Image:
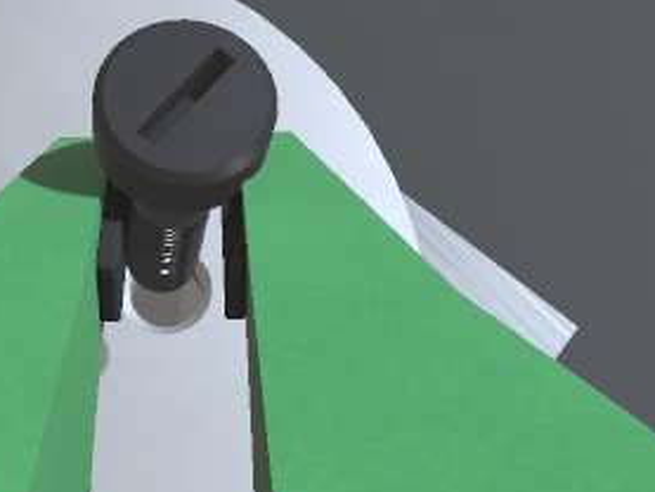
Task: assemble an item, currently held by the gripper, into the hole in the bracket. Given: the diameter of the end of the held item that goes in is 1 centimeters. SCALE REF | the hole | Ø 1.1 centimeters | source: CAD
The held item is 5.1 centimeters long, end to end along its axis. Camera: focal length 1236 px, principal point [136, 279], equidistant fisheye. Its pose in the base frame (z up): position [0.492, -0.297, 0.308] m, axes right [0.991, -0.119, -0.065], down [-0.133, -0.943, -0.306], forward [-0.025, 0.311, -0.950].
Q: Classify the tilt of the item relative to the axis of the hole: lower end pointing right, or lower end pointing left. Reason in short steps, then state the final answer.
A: Lower end at [161, 260]
50 mm back along its center line: [185, 99]
If it were straight, that would be at [139, 103]
The difference has a component of 46.8 px right
At about 9.83 px/mm, that's 46.8 / 9.83 = 4.8 mm
Its rear end leans asin(4.8 / 50) = 6° that way, so its lower end points left
Final answer: left

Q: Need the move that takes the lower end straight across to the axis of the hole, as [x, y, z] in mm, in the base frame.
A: [0.0, 0.0, 0.0]

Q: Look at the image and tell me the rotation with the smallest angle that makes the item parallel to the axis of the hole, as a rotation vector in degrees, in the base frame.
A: [0, -5, 0]

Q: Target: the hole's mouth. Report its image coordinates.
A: [165, 289]

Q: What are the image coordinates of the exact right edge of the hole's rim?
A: [201, 284]

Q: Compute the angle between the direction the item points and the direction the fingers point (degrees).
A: 50

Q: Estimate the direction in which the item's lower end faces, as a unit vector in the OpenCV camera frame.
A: [-0.03, 0.31, 0.95]

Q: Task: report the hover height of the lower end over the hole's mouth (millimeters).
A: 13.4

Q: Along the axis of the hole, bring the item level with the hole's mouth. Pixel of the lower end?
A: [165, 289]

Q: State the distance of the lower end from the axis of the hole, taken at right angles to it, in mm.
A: 0.1

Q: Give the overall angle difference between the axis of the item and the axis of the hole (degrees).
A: 5
